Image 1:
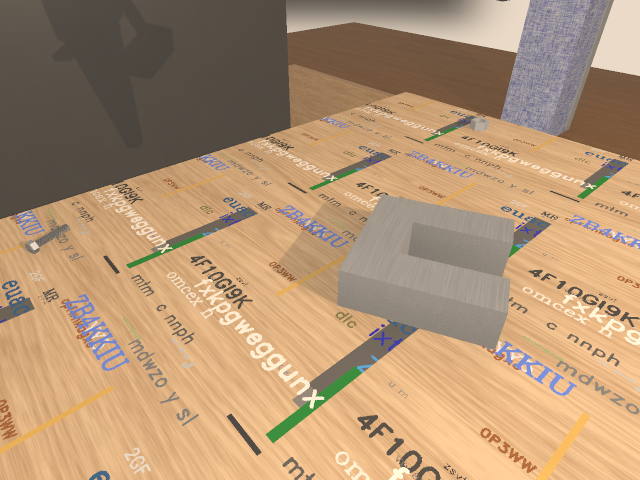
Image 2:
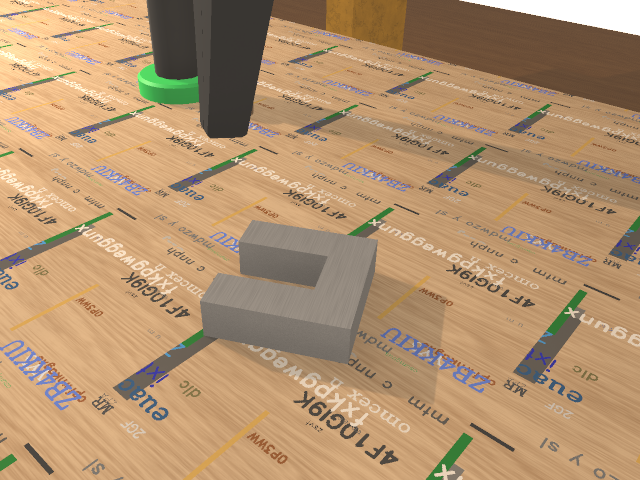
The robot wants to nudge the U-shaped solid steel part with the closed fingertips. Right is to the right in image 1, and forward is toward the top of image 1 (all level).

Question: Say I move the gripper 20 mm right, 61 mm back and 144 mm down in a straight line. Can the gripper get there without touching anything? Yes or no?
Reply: No
